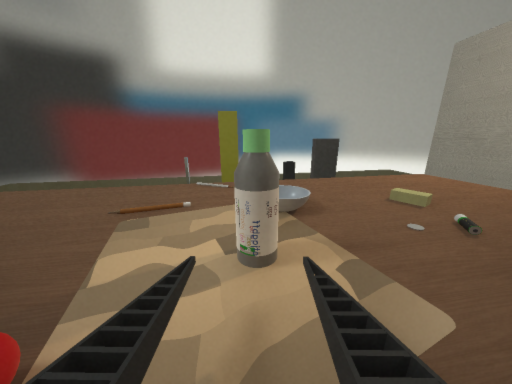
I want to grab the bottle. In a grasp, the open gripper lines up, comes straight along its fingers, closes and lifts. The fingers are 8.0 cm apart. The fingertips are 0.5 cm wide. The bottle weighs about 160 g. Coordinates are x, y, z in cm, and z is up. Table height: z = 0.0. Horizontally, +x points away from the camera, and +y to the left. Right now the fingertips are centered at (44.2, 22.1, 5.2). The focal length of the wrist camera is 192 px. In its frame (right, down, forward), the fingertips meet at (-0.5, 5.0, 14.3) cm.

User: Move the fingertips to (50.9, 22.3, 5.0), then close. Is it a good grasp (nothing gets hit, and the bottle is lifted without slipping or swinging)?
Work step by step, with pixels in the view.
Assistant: Open fingertips: (212, 222) and (286, 222)
Their height above the table: 5.0 cm
Way in: clear.
The fingers overlap it by 1.0 cm from their tips.
They meet a corner or a slope.
That's too steep for friction to hold.
Answer: No

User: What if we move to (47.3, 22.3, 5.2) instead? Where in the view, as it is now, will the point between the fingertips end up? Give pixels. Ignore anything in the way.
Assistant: (248, 238)

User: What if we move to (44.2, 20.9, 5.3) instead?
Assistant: (265, 257)

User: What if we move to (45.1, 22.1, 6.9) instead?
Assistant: (249, 232)

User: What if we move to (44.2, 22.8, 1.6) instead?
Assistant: (241, 298)

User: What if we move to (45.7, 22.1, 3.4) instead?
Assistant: (250, 266)

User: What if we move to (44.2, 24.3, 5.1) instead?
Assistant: (218, 260)

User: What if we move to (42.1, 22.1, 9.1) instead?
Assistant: (246, 222)

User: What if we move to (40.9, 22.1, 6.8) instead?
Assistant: (246, 269)
